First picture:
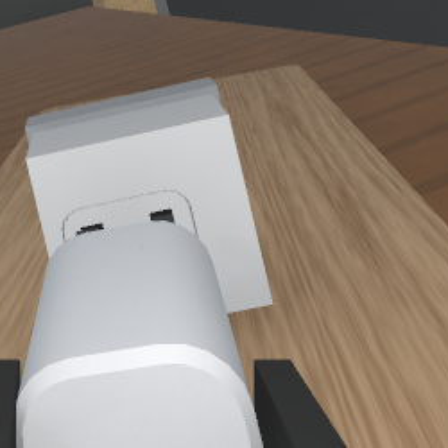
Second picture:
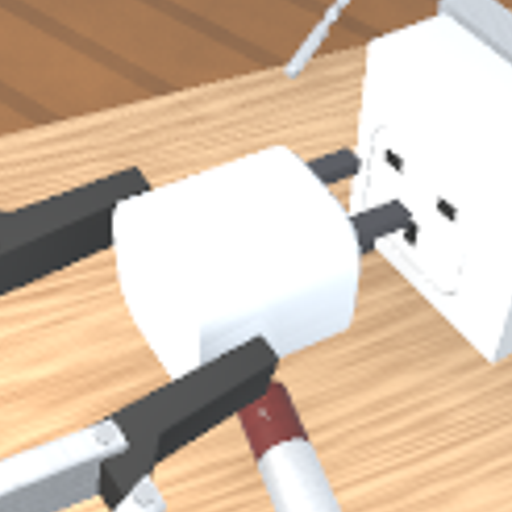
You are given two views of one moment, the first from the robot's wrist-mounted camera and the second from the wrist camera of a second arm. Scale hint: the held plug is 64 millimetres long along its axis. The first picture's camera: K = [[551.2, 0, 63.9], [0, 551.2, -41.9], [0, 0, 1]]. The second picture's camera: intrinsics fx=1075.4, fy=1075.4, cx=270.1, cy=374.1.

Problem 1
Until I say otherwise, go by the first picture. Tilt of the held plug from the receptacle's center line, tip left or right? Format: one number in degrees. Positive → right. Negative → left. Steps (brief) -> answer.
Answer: Tip at [133, 260]
50 mm back along its center line: [139, 407]
If it were straight, that would be at [153, 403]
The difference has a component of 15.0 px left
At about 5.08 px/mm, that's 15.0 / 5.08 = 3.0 mm
Its back end leans asin(3.0 / 50) = 3° that way, so its tip points right
Answer: 3
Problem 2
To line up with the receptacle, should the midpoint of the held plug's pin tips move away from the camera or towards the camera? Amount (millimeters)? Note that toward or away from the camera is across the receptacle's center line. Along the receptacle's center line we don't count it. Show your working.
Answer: The first picture: tip at [133, 260], receptacle at [134, 254]
The second picture: tip at [375, 213], receptacle at [414, 211]
Let g be the gap along the axis, d the offset away from the first picture's camera, and s the offset to the right in the first picture
s ≈ -0.6 mm
In the first picture it looks 1.4 mm out along the axis: 0.49 g + 0.87 d = 1.4
In the second picture it looks 9.1 mm out along the axis: 0.85 g + 0.45 d - 0.29 s = 9.1
Solving: g = 13.7 mm, d = -6.1 mm
Answer: Away, 6.1 mm
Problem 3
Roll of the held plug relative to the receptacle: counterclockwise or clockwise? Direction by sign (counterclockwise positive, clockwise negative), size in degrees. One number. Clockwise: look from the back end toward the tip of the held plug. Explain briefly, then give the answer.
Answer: Across its tip, its midline runs from [85, 268] to [182, 251]
Matched to the receptacle, that would run from [85, 268] to [182, 251]
So it's rolled about 0°
Answer: 0
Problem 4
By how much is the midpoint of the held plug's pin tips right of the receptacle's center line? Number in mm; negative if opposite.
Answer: -0.6
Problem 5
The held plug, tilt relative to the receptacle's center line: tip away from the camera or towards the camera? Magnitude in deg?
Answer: Towards, 1°
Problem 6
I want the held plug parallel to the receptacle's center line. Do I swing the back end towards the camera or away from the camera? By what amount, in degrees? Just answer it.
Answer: Towards, 1°
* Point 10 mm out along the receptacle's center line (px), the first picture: [137, 273]
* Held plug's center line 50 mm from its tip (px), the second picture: [202, 281]
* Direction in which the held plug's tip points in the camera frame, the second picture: [0.86, -0.38, 0.33]
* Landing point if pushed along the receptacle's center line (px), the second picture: [417, 194]
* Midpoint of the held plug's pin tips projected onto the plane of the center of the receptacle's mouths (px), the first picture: [129, 235]
